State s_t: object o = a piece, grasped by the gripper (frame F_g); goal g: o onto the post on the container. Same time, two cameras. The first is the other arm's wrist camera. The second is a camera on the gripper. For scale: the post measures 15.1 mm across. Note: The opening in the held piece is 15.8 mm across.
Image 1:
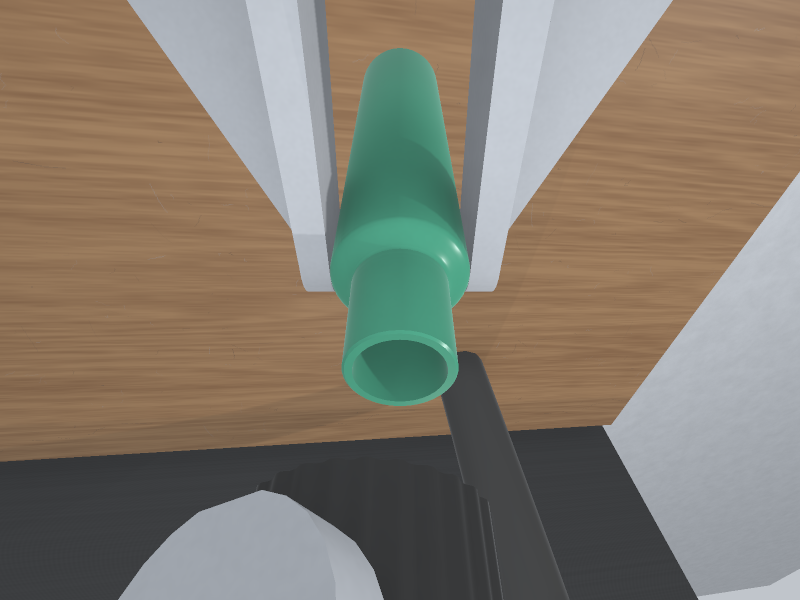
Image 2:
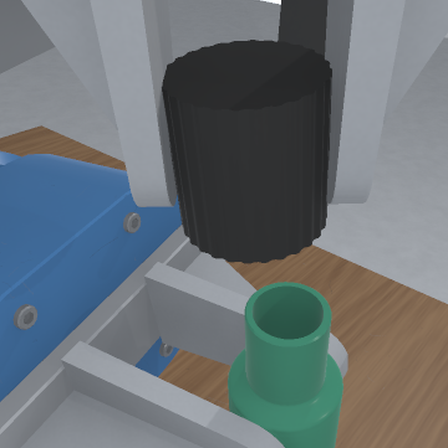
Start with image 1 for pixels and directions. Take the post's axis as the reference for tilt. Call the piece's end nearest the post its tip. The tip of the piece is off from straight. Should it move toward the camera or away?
toward
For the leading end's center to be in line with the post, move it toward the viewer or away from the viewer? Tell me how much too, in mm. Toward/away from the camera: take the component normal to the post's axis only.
away, 5 mm
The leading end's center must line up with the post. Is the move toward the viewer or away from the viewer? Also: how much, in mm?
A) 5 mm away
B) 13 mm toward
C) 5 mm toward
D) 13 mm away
A
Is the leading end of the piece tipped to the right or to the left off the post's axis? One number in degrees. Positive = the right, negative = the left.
0
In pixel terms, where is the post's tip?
(400, 372)
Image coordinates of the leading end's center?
(368, 526)
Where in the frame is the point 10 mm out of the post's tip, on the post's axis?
(400, 442)
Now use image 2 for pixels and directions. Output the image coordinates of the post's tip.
(287, 311)
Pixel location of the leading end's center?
(254, 215)
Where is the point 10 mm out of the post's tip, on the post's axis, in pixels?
(289, 269)
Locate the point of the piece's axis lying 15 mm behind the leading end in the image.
(248, 127)
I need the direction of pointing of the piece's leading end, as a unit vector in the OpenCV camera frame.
[0.06, 0.80, 0.60]
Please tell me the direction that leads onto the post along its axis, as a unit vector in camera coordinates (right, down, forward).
[0.02, 0.78, 0.62]
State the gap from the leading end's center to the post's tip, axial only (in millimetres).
21 mm
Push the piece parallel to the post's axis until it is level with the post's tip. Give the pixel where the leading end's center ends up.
(255, 311)
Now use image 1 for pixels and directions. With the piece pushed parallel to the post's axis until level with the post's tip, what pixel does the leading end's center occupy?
(377, 346)
